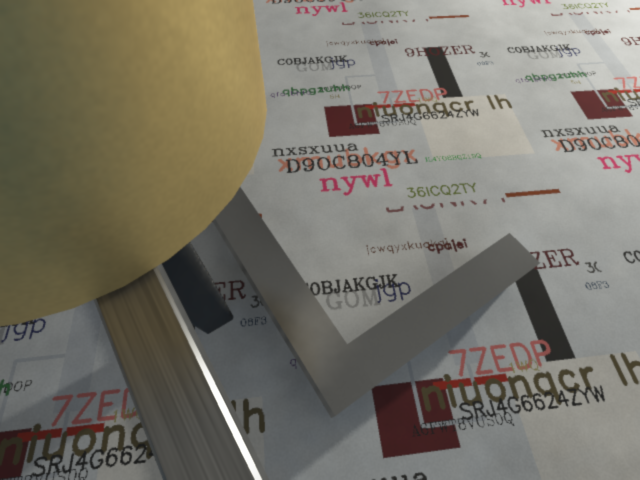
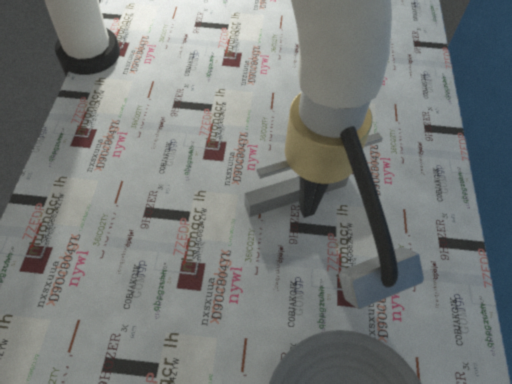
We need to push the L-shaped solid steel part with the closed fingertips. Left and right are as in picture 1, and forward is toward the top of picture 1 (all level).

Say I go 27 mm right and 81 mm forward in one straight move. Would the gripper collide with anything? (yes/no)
yes
